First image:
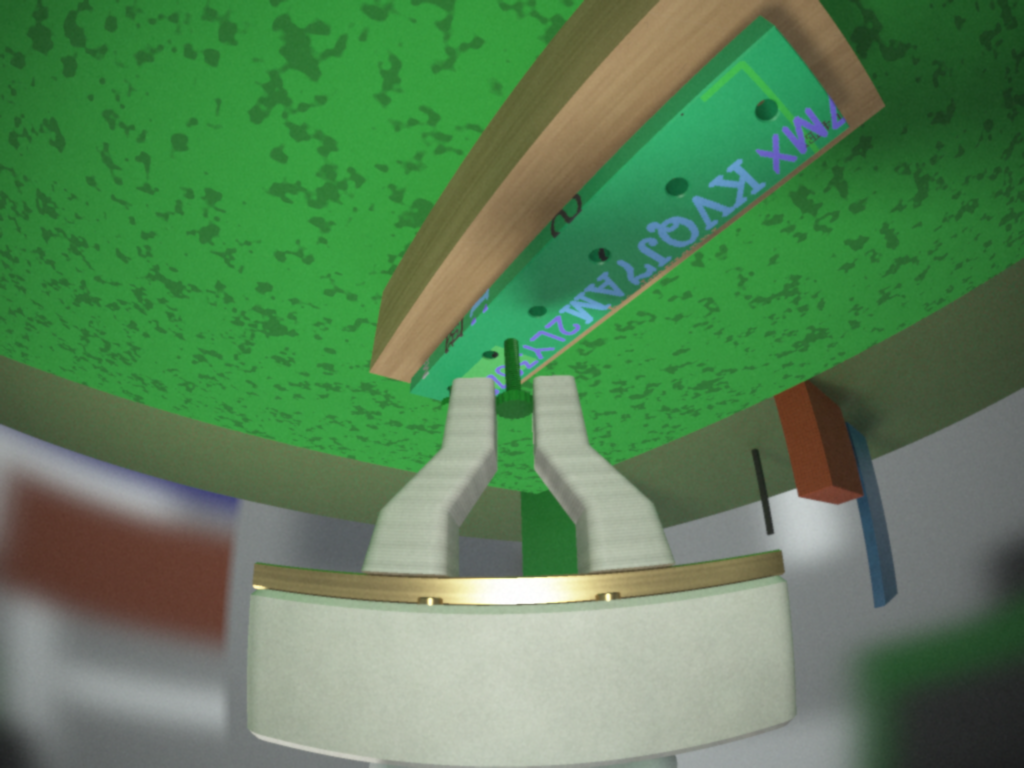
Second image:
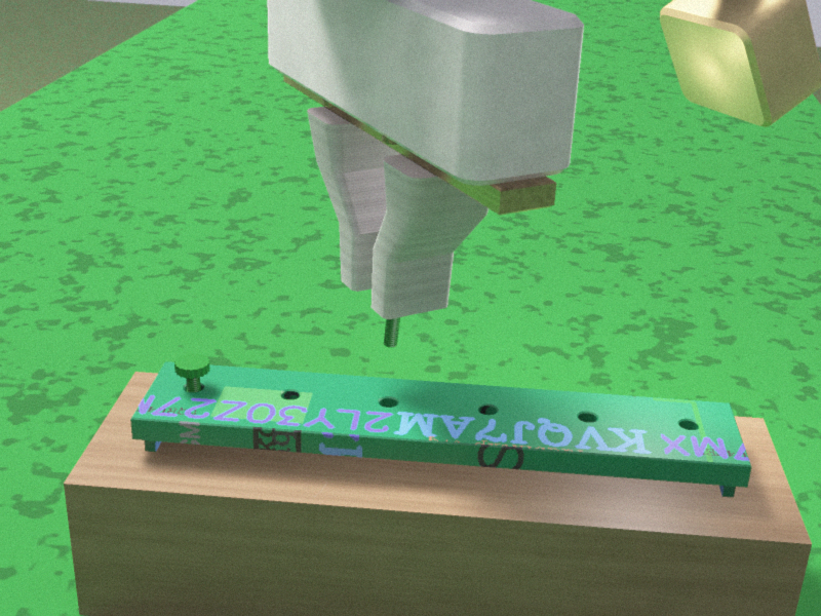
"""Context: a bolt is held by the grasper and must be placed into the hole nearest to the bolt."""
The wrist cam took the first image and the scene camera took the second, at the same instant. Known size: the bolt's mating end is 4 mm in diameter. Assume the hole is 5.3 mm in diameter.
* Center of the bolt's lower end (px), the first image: [511, 342]
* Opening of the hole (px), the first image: [538, 312]
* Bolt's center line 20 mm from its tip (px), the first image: [514, 408]
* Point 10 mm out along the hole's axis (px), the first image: [540, 340]
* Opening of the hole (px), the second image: [388, 401]
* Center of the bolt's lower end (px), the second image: [390, 344]
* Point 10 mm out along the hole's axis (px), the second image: [389, 370]
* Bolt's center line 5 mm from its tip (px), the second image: [392, 328]
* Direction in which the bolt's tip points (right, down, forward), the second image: [-0.11, 0.90, 0.42]
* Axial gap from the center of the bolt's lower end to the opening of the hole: 13.0 mm
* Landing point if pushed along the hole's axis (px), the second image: [389, 385]
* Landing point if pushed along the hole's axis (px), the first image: [510, 303]
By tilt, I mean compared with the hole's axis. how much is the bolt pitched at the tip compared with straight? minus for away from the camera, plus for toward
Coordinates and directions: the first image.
-4°
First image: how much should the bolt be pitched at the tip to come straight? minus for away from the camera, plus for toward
+4°
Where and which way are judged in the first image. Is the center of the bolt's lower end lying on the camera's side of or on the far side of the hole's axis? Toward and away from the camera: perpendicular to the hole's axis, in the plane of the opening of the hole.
Camera's side
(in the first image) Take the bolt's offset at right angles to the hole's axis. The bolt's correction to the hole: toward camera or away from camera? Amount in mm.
Away from camera, 4.5 mm.
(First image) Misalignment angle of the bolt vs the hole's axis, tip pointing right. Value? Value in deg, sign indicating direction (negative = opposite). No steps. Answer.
-1
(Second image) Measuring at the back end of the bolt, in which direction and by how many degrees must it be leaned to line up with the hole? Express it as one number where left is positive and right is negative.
+4°
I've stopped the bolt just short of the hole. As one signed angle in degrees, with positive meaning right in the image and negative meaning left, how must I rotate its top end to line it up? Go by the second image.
-4°
